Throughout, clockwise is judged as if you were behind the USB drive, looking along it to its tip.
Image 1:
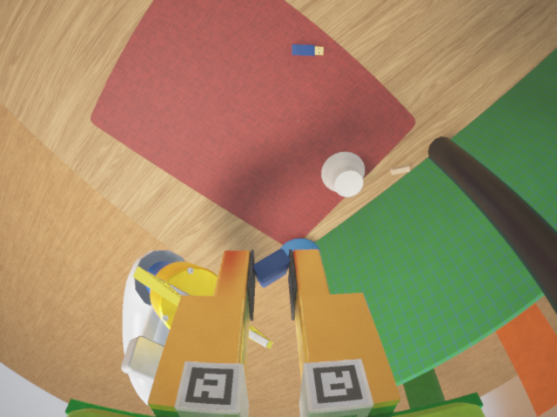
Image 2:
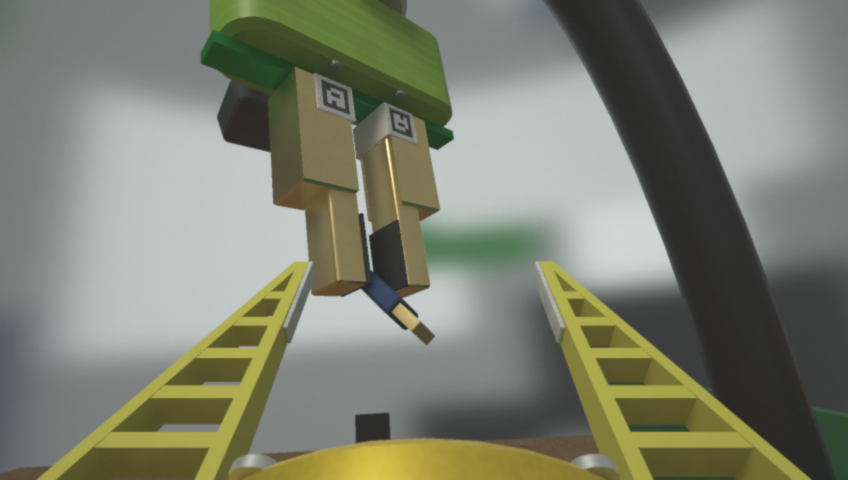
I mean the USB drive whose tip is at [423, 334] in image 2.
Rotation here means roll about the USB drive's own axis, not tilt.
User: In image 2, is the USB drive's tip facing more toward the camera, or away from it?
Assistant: Toward
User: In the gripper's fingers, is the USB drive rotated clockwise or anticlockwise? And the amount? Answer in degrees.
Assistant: 31.1° anticlockwise
